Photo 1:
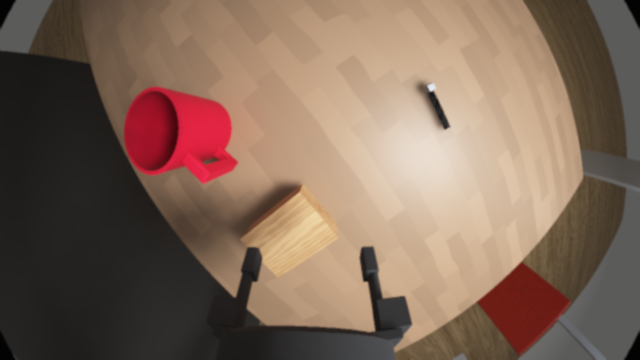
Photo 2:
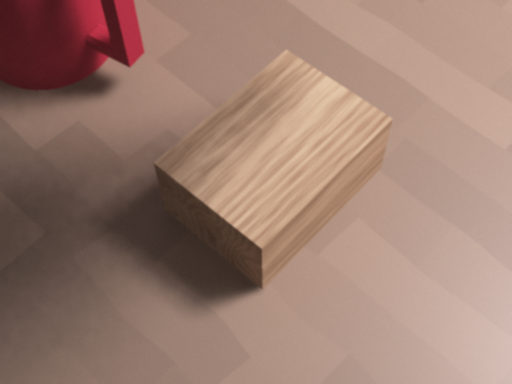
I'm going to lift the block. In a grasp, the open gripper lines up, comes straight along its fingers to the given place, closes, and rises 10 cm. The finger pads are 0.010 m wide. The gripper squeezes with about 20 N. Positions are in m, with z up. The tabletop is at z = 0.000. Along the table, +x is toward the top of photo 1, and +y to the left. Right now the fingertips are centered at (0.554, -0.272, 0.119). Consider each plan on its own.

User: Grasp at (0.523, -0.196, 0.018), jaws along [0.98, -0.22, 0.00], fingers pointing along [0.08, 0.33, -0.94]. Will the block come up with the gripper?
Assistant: No

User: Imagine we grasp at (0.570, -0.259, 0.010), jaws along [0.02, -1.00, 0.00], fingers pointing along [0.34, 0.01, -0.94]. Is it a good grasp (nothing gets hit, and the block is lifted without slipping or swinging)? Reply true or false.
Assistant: false

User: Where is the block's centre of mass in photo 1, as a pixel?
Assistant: (289, 231)

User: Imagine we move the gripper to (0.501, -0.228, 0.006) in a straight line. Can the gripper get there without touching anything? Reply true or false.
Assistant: false

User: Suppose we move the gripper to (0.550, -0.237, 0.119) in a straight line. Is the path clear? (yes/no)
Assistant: yes

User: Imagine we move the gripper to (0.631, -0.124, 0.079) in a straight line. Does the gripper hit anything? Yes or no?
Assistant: Yes
